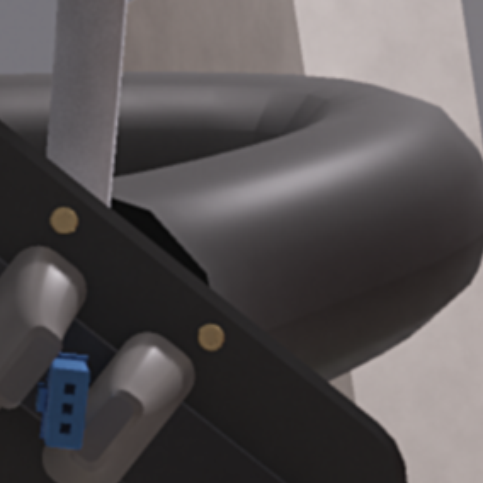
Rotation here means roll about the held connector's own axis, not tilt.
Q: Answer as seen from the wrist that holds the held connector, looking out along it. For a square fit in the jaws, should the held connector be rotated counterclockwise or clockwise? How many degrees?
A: counterclockwise, 31.9 degrees

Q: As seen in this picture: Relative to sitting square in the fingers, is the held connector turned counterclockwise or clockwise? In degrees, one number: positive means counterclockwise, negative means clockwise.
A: 31.9

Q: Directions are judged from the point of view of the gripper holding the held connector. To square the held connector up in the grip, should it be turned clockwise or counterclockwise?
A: counterclockwise
